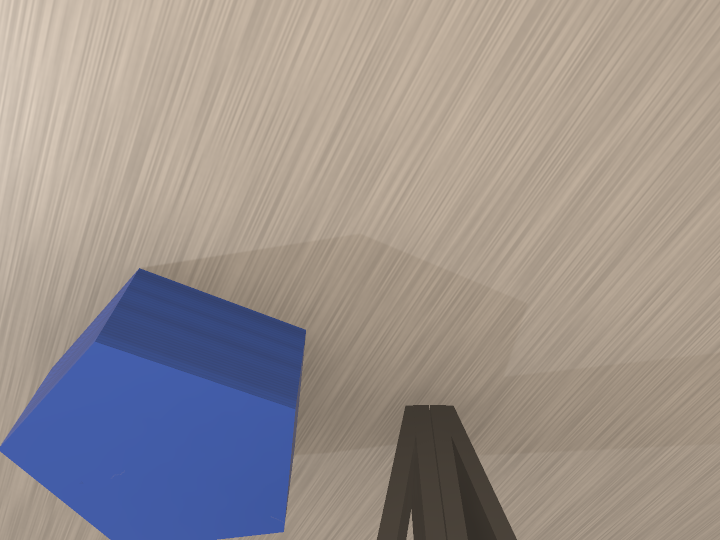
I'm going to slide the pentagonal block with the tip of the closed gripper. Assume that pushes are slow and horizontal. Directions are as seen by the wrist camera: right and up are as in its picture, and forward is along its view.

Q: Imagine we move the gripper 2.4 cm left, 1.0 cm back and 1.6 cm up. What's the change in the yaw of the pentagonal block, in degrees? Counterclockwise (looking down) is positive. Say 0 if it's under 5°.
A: 17

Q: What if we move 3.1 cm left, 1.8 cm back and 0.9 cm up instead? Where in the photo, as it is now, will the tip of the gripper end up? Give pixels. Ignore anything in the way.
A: (215, 413)
